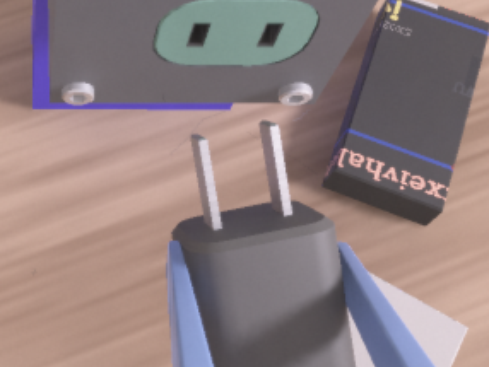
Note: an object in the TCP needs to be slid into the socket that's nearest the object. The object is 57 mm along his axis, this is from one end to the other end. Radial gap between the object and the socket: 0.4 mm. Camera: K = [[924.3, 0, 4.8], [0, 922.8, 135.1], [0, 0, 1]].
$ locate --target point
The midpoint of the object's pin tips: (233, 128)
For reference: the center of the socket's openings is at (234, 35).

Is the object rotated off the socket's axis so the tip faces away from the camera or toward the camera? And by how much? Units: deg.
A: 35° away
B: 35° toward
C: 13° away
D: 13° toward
B
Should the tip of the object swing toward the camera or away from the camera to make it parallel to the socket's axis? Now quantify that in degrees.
35° away
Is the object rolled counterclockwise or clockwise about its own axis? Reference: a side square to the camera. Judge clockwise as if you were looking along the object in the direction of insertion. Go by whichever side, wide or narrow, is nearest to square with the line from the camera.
clockwise
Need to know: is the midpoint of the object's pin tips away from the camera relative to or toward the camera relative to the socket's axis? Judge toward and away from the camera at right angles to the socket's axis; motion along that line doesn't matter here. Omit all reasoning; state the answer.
away
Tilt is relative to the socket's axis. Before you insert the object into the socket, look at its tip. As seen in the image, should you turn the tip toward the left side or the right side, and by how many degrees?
The right side, 3 degrees
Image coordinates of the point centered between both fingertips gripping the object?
(254, 252)
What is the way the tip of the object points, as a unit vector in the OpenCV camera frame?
[-0.19, -0.97, -0.12]
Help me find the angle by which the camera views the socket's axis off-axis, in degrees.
59
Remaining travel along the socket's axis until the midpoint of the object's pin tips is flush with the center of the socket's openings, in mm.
15 mm
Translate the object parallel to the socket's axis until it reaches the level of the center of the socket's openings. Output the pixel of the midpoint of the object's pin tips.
(225, 54)
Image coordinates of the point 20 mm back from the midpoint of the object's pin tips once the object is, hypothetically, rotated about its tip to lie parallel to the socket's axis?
(244, 235)
